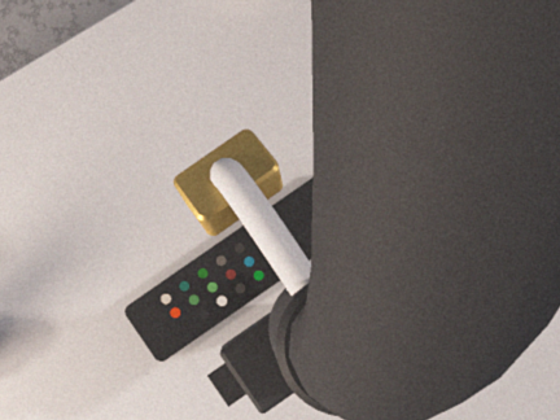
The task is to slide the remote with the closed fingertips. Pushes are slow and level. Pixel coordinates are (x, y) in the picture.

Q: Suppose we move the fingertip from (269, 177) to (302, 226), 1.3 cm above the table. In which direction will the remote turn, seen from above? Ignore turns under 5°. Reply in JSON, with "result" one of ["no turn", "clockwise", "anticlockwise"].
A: {"result": "clockwise"}
